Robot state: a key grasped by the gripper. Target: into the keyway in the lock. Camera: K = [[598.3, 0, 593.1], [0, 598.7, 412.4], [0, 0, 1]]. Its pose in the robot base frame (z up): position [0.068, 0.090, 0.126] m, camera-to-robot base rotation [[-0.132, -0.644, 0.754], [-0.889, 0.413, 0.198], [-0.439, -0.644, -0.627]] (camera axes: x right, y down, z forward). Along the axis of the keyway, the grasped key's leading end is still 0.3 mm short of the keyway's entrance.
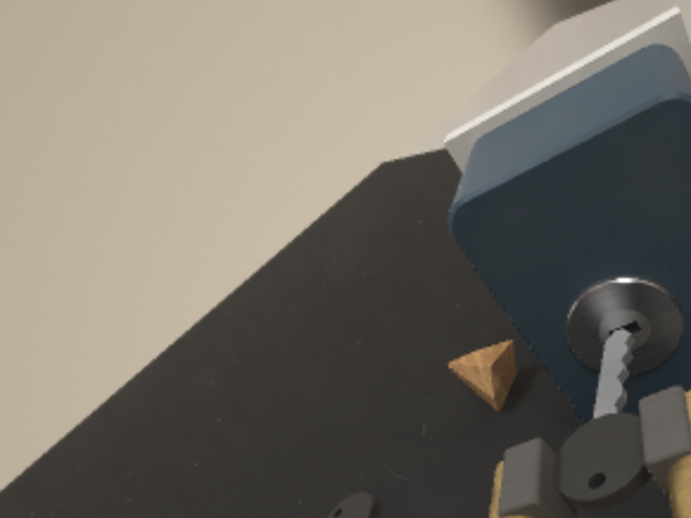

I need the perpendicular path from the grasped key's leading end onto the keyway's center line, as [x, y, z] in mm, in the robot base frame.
[-0.1, -0.9, 0.1]

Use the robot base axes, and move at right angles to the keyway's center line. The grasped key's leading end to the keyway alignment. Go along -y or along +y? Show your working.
Move right ≈ 0.9 mm, along [-0.12, -0.93, -0.34]
Move to the far side ≈ -0.5 mm, along [0.04, 0.34, -0.94]
y: 0.9 × -0.93 + -0.5 × 0.34 = -1.0 mm
=> -y

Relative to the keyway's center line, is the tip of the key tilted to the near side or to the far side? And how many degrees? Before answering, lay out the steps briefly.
If it were straight, the key would be seen about 36° from end-on
It's seen about 40° from end-on
Its tail end leans 40 - 36 = 4° to the far side, so its tip points to the near side
=> 4 degrees to the near side

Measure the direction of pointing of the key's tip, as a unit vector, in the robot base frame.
[0.96, -0.28, 0.00]

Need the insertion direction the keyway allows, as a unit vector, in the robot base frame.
[0.99, -0.13, 0.00]

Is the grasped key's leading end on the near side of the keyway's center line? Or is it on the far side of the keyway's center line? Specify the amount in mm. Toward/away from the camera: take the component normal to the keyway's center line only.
0.5 mm to the far side

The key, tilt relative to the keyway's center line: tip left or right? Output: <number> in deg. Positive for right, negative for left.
8

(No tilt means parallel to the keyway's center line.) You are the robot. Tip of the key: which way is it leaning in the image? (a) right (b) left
a
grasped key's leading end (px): (621, 333)
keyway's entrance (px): (624, 331)
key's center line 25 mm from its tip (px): (612, 403)
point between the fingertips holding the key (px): (605, 443)
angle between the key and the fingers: 9 degrees
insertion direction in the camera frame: [-0.02, -0.69, 0.72]
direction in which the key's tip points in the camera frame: [0.12, -0.74, 0.67]
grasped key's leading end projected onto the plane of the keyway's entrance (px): (621, 332)
